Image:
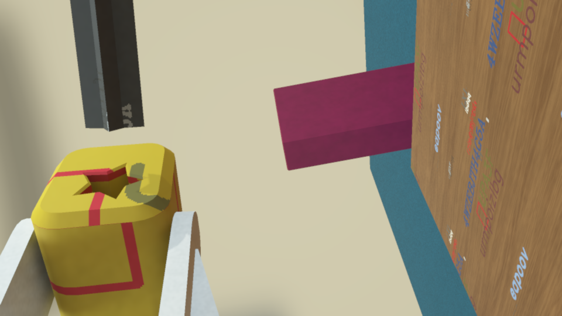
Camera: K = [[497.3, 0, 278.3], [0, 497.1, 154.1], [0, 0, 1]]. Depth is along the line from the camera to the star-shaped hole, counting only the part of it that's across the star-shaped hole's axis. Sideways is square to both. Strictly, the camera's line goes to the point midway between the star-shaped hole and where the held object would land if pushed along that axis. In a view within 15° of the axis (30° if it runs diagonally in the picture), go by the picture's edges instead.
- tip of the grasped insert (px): (117,125)
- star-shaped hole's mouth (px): (109,180)
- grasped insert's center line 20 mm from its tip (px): (105,12)
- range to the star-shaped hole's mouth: 9.9 cm
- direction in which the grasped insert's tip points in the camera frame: [0.02, 0.97, 0.26]
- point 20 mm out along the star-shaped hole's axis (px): (88,79)
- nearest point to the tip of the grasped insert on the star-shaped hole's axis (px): (99,131)
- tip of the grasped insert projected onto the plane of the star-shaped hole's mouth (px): (126,174)

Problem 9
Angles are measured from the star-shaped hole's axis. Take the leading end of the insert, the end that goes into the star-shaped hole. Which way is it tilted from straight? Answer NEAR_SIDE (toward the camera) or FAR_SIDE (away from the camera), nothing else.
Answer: NEAR_SIDE

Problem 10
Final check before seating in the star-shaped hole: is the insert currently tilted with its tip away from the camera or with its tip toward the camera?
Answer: It is tilted with its tip 12° toward the camera.

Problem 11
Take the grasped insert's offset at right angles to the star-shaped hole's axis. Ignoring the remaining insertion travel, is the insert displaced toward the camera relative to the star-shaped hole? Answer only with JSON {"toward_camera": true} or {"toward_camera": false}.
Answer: {"toward_camera": false}

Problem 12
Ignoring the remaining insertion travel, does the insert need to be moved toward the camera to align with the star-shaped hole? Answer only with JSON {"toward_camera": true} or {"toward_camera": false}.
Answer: {"toward_camera": true}

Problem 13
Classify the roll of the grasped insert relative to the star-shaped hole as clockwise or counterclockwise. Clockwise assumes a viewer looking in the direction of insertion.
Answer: clockwise

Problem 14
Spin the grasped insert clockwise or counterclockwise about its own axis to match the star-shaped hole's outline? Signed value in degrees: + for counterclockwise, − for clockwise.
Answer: +23

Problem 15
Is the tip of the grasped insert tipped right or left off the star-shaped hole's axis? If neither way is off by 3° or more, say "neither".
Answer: left

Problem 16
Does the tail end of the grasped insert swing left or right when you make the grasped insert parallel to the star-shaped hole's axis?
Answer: left
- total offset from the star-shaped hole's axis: 3.5 mm
